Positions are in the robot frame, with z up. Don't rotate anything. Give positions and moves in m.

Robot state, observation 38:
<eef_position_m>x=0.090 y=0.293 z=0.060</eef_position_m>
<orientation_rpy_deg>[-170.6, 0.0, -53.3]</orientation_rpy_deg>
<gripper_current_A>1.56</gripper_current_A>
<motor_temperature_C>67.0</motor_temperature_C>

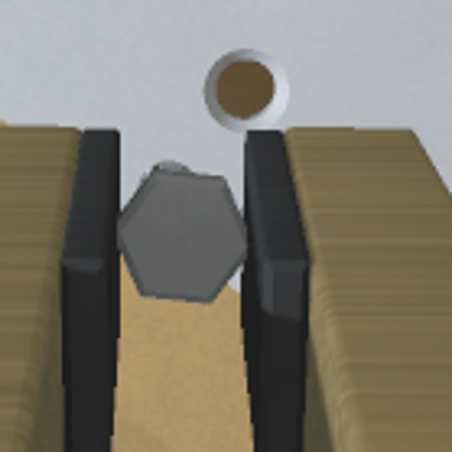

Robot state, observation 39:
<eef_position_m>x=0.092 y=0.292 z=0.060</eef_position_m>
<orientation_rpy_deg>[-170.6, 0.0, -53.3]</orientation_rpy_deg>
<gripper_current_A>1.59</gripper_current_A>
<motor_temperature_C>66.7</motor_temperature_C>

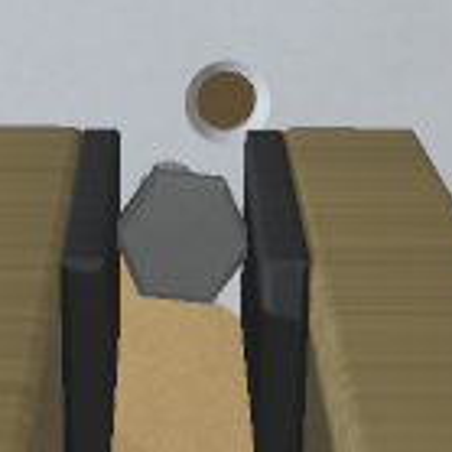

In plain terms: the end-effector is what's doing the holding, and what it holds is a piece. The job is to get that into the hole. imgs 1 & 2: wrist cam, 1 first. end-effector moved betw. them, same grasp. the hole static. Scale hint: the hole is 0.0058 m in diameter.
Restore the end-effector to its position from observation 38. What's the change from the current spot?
x=-0.002 y=0.001 z=0.000
